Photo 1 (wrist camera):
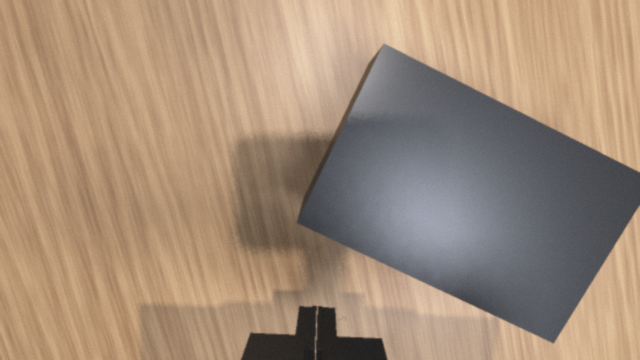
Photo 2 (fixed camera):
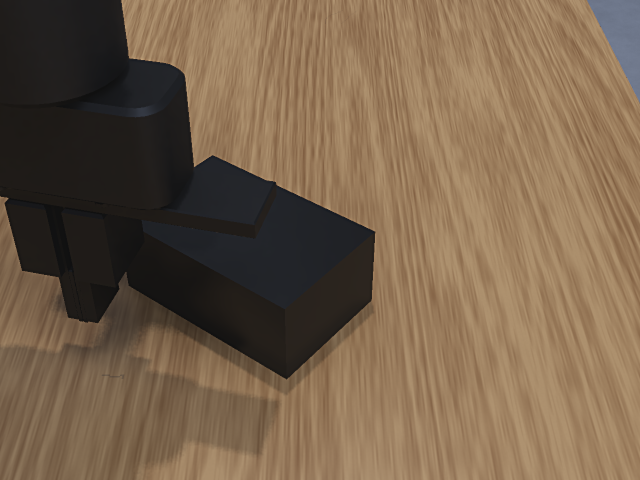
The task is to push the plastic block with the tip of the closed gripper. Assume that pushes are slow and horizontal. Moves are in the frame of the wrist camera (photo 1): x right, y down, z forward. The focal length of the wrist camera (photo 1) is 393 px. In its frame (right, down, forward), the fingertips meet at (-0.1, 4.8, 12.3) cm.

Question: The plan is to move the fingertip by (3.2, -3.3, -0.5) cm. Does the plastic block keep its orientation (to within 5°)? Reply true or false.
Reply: true

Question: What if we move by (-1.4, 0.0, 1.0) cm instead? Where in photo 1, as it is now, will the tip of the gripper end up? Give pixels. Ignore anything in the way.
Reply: (275, 320)

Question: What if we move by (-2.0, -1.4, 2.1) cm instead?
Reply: (261, 271)

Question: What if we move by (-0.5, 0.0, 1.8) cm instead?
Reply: (303, 313)
